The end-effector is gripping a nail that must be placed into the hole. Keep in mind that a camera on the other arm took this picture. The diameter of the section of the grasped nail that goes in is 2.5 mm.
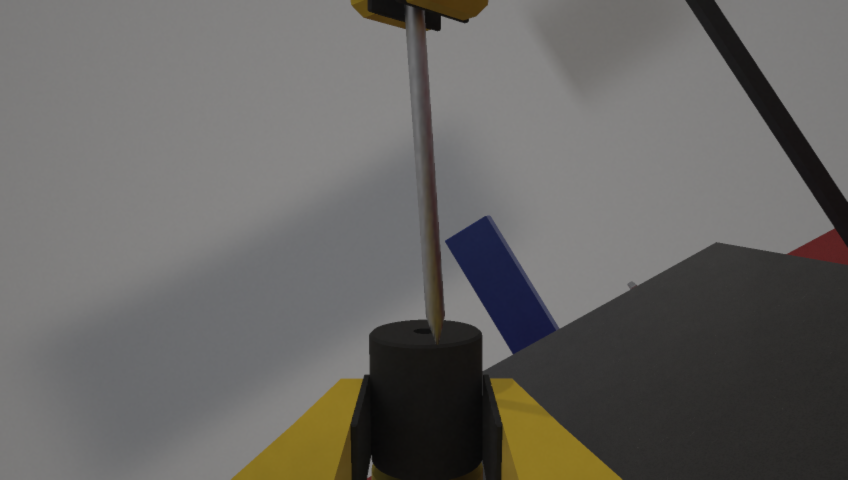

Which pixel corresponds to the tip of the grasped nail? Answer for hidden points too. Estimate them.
(437, 344)

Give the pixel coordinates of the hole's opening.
(425, 331)

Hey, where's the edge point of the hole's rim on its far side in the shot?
(425, 328)

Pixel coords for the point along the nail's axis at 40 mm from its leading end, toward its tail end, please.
(416, 36)

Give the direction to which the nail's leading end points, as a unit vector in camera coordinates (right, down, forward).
[0.07, 1.00, 0.07]

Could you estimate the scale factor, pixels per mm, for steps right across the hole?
6.8

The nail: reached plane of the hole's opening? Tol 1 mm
Yes

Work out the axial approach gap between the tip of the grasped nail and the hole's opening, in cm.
0.02 cm

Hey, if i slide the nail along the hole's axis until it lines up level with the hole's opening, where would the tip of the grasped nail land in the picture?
(437, 345)

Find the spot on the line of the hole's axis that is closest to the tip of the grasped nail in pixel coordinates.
(425, 329)

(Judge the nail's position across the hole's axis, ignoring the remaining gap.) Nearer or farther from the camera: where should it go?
farther

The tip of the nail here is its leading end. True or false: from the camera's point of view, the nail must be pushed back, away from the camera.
True

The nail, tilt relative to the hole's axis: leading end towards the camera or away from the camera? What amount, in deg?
Towards, 0.4°

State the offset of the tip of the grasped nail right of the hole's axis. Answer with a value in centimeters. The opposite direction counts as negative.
0.16

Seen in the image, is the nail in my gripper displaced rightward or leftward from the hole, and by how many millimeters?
Rightward, 1.6 mm

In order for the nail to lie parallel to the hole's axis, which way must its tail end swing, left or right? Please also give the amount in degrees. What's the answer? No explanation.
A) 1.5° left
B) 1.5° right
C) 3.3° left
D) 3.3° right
D

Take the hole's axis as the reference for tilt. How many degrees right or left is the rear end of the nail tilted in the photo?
3.3° left.
